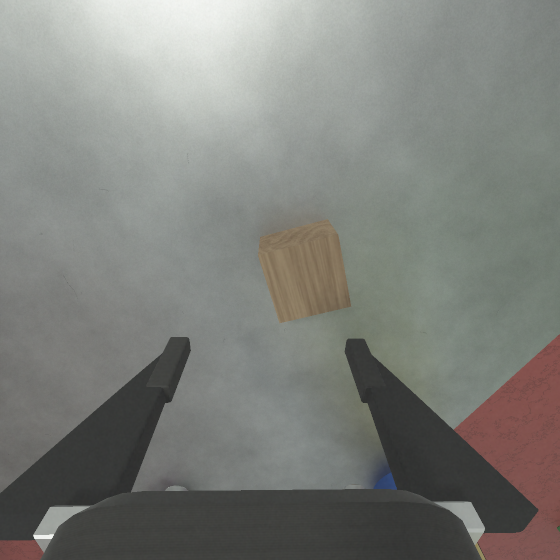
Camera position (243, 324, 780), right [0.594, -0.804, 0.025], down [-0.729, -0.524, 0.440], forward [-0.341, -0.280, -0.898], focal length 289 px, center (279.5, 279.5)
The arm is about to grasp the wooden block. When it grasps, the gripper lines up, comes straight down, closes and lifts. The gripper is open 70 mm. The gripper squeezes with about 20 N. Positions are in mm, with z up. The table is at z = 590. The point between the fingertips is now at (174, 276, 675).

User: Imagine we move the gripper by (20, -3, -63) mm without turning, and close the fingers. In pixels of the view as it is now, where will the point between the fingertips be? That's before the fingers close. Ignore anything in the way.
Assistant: (292, 261)

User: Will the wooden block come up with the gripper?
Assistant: Yes.
